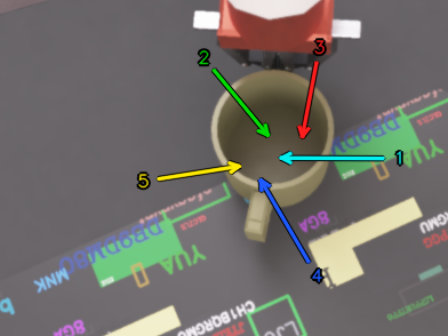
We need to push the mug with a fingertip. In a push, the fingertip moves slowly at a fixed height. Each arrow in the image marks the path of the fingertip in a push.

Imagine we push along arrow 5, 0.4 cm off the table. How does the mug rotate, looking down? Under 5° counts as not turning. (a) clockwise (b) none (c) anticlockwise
b
